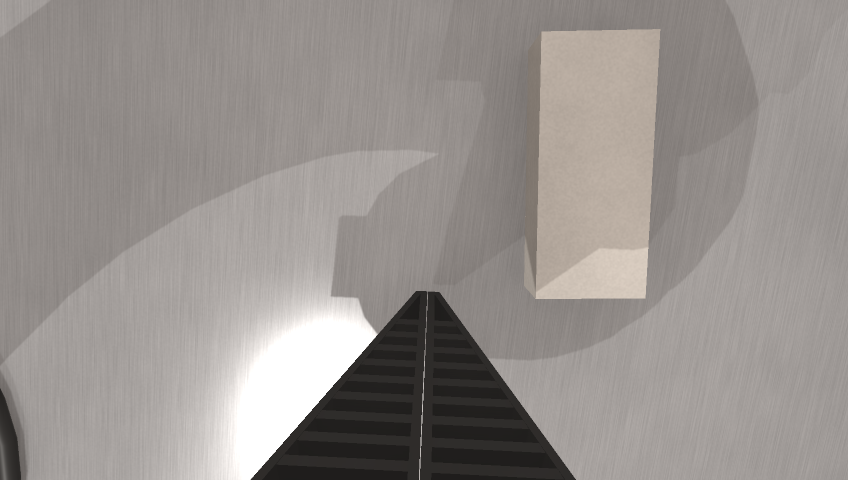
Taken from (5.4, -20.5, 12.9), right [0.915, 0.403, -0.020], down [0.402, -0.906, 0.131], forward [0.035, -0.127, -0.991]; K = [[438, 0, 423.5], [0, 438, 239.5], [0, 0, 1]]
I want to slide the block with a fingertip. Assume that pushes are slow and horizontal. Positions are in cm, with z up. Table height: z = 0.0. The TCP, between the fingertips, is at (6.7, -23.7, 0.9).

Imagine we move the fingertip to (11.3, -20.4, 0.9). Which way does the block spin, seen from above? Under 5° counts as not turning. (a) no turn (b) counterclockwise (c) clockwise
b

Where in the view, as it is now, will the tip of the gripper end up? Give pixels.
(625, 266)

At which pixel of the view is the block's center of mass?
(585, 170)

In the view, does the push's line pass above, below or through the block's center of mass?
Below it

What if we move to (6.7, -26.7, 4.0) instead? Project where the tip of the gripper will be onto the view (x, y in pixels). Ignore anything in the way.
(370, 466)

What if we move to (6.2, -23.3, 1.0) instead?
(416, 289)

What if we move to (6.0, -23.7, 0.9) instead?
(404, 297)
